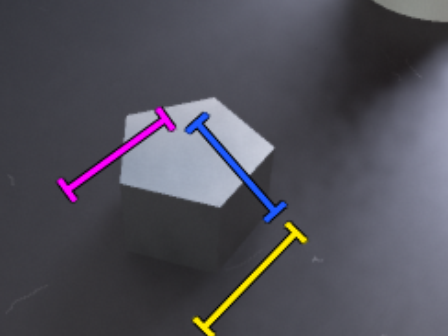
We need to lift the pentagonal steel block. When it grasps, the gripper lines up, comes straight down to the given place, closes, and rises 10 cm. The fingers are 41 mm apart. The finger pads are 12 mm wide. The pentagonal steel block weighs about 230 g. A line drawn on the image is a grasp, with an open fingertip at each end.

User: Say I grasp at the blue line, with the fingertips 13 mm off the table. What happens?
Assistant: It's held firmly, and lifts cleanly.
